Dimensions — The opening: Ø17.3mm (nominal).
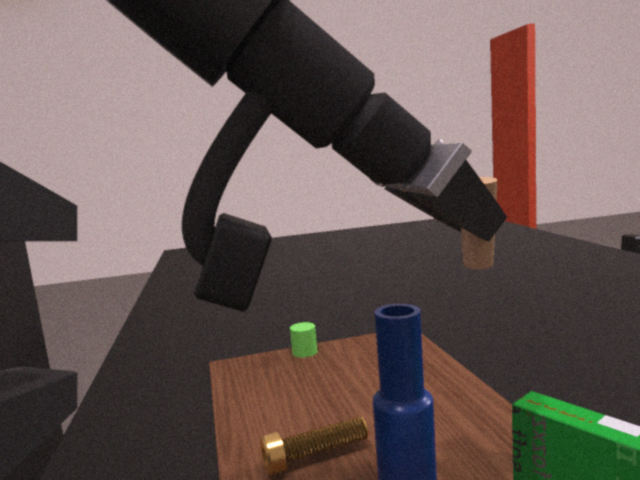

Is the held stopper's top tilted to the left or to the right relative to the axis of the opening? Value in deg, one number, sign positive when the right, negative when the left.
1
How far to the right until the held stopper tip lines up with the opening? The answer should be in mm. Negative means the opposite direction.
-41
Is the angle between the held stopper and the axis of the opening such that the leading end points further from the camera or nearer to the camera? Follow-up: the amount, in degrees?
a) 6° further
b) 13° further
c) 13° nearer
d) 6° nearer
a
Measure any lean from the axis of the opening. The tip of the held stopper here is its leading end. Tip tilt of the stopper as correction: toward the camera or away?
As correction, the tip should be tilted 6° toward the camera.
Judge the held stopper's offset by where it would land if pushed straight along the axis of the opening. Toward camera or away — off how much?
13 mm away from the camera.
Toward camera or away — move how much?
13 mm toward the camera.
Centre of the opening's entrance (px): (397, 310)
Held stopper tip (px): (478, 264)
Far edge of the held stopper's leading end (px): (476, 259)
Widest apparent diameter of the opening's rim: 34 px
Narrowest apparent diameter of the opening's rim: 11 px
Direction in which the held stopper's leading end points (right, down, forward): [0.09, 0.95, 0.30]
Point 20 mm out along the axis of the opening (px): (394, 272)
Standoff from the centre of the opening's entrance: 20 mm
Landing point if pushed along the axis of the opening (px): (479, 301)
